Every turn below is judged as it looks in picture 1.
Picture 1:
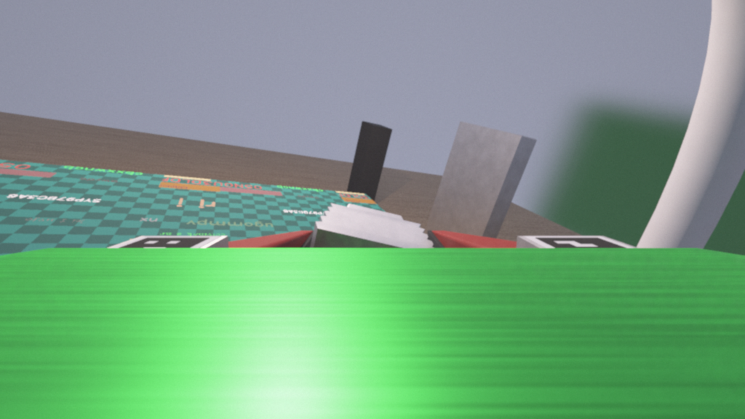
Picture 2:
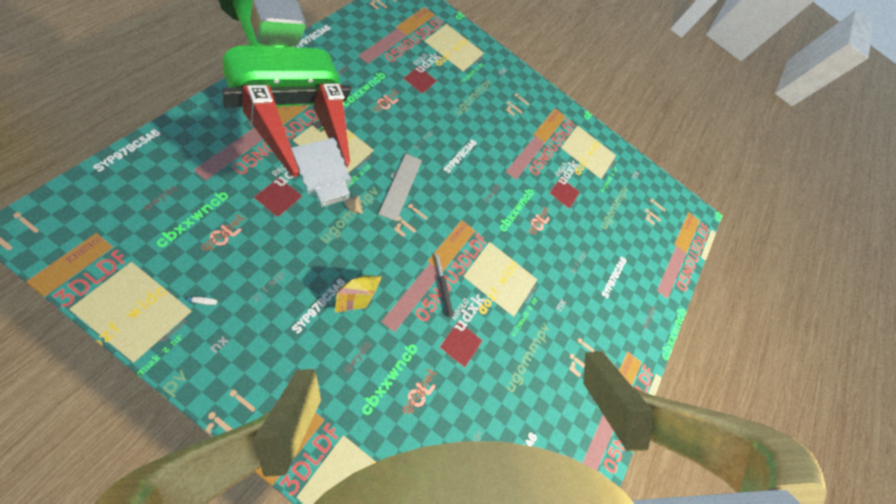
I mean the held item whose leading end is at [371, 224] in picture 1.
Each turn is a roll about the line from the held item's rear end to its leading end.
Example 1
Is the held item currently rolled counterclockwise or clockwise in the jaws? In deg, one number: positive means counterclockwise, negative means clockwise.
-14
